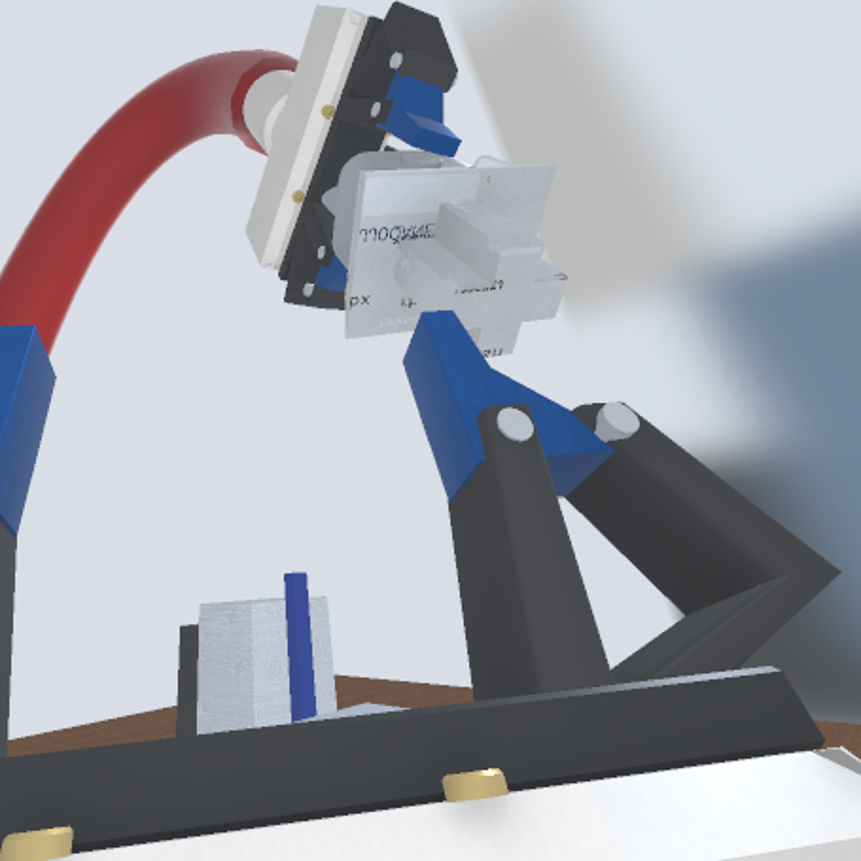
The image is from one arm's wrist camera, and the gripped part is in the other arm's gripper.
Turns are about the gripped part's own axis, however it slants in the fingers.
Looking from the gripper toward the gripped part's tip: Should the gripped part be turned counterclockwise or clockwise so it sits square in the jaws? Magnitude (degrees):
Counterclockwise, 16 degrees
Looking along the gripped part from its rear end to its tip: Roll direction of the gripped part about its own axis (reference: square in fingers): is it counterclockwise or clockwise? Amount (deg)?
Clockwise, 16 degrees
